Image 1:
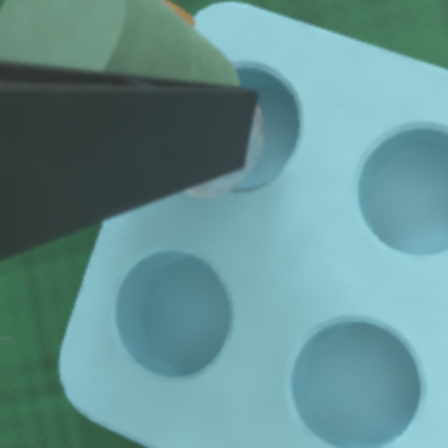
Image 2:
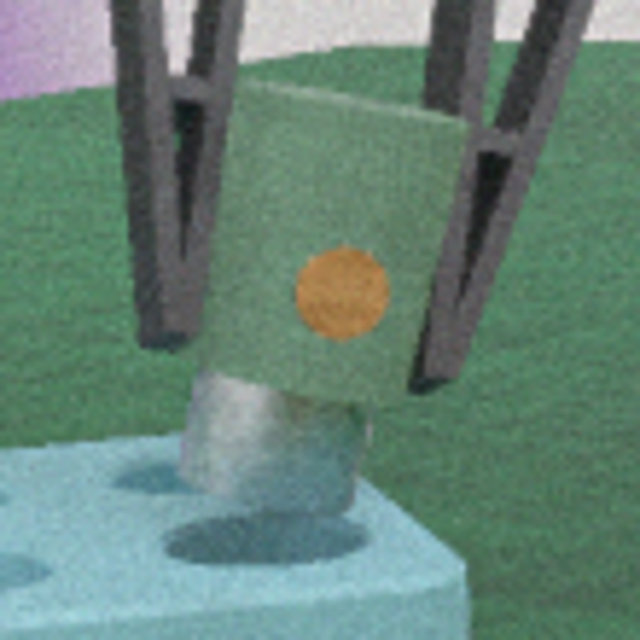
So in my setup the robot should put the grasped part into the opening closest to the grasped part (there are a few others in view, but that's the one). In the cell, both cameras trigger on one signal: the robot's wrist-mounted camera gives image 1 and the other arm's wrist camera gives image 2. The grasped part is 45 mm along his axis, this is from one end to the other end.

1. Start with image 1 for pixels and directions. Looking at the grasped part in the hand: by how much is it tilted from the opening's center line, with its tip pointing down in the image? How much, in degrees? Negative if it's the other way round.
5.7
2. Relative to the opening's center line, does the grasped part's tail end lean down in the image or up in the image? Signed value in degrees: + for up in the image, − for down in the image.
5.7
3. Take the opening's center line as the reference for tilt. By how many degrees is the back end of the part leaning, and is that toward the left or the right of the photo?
13.9°, toward the left.
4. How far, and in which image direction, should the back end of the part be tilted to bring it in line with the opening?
13.9° to the right
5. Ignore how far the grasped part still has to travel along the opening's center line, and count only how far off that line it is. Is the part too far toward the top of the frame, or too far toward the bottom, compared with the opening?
Too far toward the bottom
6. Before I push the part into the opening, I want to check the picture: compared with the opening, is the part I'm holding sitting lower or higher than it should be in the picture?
lower
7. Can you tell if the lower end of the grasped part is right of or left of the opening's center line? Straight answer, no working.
Left
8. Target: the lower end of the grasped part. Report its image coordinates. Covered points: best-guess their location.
[216, 142]
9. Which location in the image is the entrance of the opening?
[238, 125]
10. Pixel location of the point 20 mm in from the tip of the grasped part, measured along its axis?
[152, 100]
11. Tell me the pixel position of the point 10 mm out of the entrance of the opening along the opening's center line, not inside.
[222, 110]
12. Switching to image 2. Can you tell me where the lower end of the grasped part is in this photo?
[262, 492]
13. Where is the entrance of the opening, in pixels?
[263, 539]
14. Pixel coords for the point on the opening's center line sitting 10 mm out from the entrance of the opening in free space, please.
[260, 452]
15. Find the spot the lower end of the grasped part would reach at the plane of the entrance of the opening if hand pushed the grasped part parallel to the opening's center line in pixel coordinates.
[264, 528]
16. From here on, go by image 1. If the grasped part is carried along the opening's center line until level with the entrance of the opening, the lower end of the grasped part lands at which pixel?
[223, 148]
